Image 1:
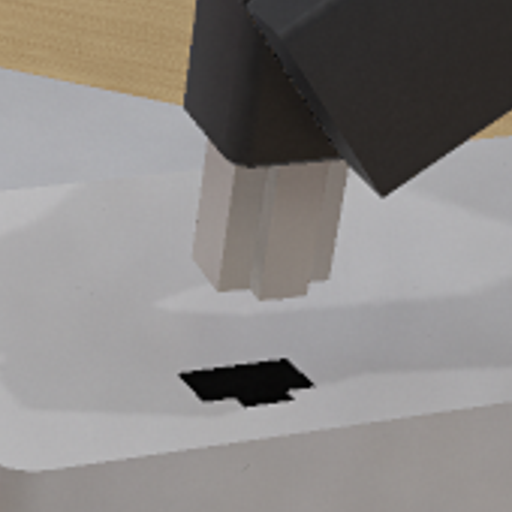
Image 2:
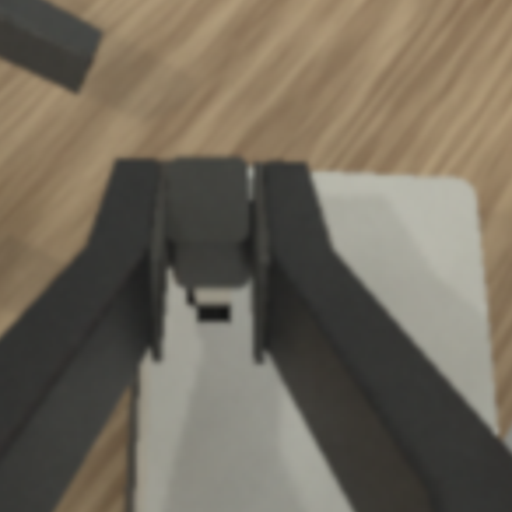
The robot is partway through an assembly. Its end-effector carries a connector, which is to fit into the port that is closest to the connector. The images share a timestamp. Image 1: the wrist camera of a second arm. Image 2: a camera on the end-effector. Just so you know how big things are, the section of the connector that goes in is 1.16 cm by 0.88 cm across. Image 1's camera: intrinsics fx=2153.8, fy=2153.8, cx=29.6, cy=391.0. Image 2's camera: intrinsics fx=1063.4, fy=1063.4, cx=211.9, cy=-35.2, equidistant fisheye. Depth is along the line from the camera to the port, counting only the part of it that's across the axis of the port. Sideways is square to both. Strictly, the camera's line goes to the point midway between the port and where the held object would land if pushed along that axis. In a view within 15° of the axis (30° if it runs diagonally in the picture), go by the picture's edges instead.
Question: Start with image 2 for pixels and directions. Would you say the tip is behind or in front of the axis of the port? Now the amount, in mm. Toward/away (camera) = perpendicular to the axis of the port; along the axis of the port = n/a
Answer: 0.6 mm in front
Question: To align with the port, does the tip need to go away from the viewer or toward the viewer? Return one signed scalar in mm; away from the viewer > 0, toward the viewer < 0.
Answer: 0.6
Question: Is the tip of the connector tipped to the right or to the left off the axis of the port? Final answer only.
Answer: Right
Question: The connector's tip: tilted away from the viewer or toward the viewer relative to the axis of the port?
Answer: Away
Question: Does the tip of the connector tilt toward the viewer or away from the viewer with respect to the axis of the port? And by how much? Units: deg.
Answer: 4° away
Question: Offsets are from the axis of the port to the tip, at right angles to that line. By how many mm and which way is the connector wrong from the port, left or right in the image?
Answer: 1.5 mm left
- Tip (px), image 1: (259, 271)
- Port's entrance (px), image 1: (246, 379)
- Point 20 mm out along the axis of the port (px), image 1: (256, 190)
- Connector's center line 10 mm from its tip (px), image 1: (273, 179)
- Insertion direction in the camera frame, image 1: [-0.01, 0.90, 0.43]
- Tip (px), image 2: (214, 274)
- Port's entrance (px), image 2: (214, 294)
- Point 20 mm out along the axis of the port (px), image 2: (228, 261)
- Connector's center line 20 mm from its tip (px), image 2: (211, 238)
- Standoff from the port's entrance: 12.3 mm
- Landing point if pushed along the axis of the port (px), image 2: (206, 294)
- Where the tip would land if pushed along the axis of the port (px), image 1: (252, 386)
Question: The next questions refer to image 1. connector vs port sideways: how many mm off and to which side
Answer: 0.7 mm, right
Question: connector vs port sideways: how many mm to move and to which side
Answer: 0.7 mm, left
